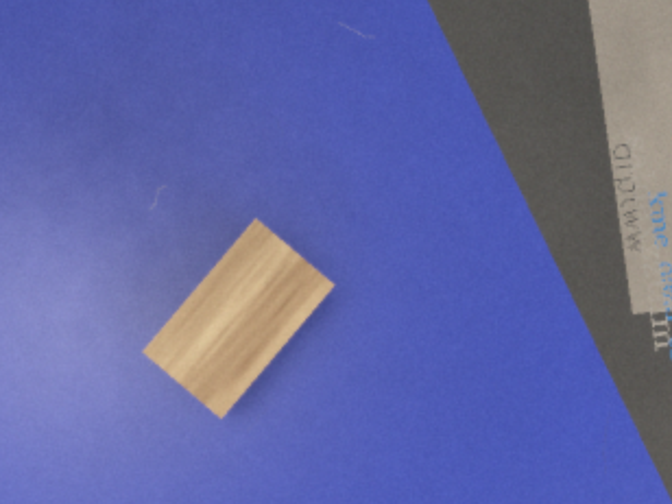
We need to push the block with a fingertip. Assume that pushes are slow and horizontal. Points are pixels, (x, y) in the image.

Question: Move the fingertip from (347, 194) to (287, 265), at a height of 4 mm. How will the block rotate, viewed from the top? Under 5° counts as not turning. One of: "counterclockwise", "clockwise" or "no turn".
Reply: no turn
